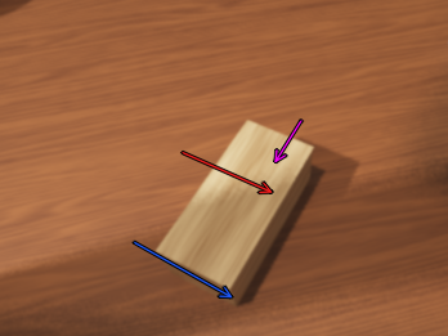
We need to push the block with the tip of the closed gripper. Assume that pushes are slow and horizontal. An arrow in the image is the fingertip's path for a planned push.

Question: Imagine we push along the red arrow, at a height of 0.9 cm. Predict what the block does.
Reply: It slides, and turns clockwise by about 45° (seen from above).
